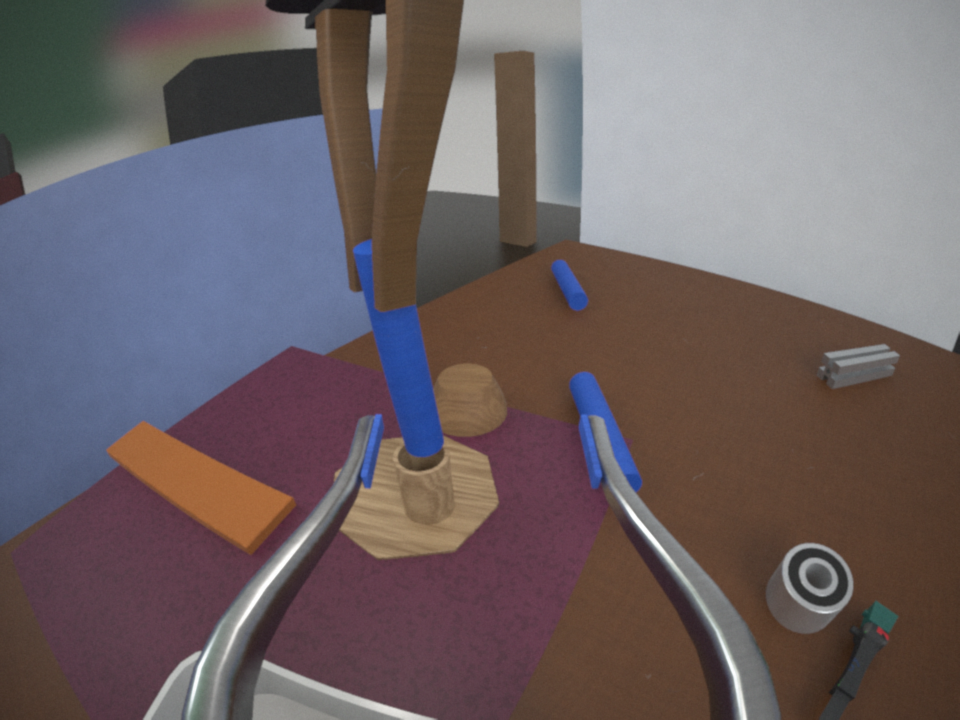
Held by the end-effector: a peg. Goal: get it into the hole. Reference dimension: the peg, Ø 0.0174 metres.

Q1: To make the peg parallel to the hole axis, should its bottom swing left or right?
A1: left

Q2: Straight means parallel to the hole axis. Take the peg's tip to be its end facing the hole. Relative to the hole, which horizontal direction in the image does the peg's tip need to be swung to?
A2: Left

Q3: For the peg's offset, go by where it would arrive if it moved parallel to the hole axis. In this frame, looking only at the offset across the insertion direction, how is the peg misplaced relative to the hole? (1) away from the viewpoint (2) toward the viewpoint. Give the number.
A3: 1

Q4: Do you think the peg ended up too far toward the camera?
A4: No

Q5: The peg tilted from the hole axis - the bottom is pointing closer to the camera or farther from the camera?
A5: farther

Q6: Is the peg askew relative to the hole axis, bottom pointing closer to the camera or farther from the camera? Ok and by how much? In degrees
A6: farther, 2 degrees
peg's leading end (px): [424, 443]
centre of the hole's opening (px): [421, 454]
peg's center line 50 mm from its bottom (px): [401, 347]
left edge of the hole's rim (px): [397, 458]
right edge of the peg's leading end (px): [443, 439]
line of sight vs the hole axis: 48 degrees
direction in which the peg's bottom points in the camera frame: [0.11, 0.82, 0.56]
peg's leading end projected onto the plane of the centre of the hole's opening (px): [425, 447]
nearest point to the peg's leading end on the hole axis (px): [420, 450]
